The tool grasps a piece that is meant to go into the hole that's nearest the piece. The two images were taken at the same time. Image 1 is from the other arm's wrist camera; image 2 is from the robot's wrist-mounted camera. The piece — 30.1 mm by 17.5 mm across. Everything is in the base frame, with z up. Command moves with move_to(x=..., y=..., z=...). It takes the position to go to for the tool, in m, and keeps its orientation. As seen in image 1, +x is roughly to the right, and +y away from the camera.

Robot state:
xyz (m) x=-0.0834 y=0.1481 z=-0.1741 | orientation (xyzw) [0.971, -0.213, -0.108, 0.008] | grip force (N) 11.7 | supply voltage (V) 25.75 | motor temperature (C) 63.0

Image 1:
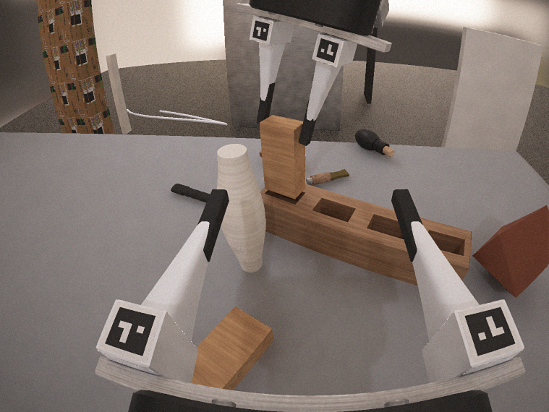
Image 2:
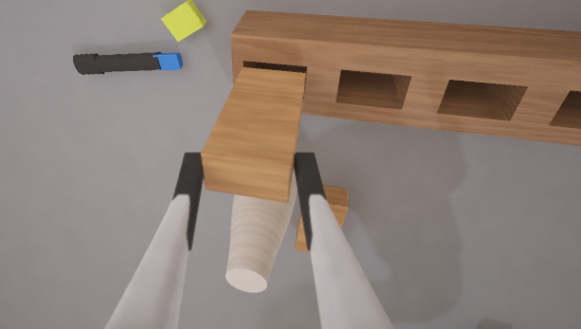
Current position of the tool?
x=-0.0834 y=0.1481 z=-0.1741
